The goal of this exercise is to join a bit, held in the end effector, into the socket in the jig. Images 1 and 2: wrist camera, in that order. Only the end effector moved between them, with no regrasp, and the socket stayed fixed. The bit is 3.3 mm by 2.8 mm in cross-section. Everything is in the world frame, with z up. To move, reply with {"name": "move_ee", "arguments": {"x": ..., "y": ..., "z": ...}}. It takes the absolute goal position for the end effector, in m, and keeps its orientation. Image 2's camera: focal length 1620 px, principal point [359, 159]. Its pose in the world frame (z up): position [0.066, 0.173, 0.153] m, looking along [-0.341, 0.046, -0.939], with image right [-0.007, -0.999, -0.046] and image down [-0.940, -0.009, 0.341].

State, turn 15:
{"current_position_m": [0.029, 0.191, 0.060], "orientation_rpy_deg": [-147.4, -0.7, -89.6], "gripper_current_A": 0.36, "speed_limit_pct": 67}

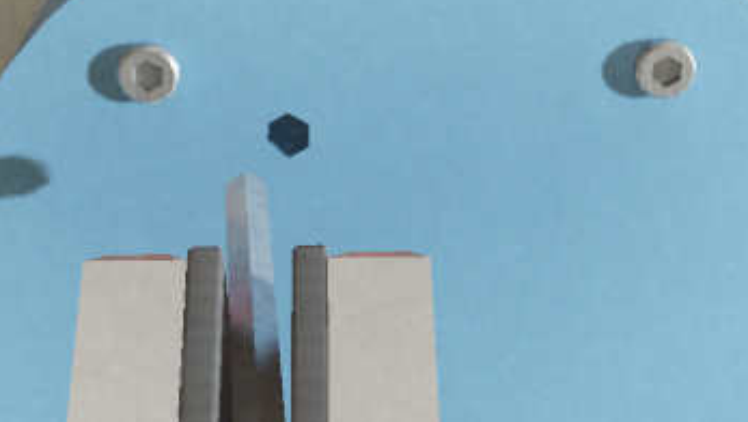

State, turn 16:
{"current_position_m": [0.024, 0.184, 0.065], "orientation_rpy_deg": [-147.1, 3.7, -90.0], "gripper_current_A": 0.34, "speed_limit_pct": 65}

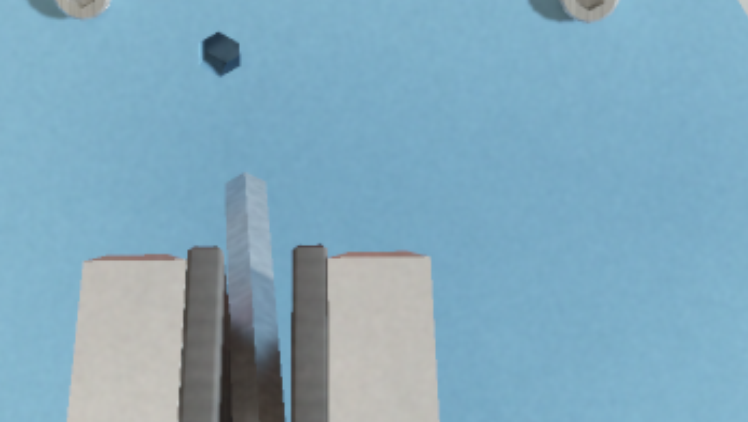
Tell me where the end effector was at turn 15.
[0.029, 0.191, 0.060]
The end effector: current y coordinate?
0.184
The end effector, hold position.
{"name": "move_ee", "arguments": {"x": 0.024, "y": 0.184, "z": 0.065}}
